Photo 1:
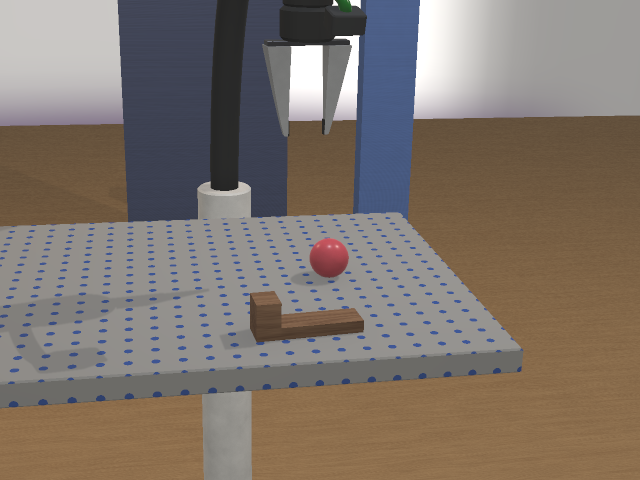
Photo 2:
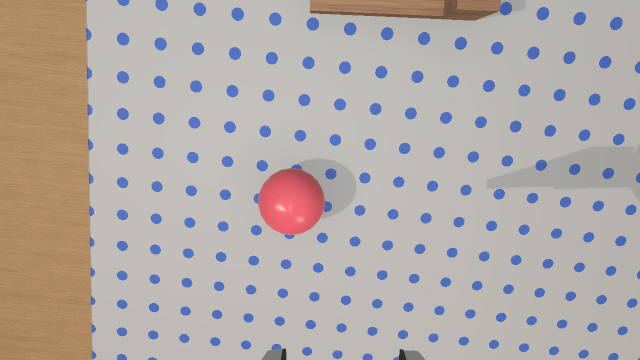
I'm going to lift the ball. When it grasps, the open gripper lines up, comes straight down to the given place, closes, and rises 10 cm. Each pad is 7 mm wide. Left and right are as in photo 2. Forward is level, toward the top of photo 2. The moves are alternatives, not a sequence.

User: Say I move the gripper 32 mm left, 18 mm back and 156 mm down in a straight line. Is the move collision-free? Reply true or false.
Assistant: true

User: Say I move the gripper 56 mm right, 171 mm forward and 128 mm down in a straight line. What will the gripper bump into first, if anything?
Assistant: Nothing

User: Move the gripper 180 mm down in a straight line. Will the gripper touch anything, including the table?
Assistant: Yes.

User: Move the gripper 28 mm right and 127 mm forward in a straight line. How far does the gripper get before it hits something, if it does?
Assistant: All the way
